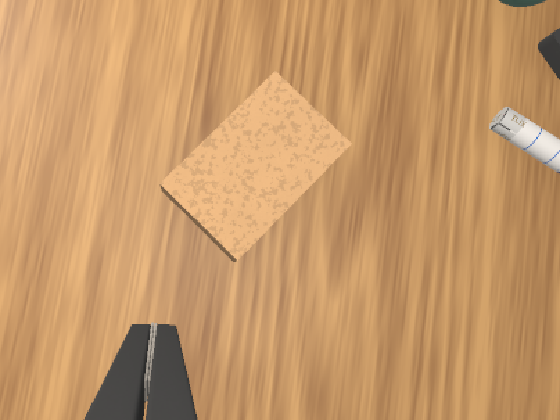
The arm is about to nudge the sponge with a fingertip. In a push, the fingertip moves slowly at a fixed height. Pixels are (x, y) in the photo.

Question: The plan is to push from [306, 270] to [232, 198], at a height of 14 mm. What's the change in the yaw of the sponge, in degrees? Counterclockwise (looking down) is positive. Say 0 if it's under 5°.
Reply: -26
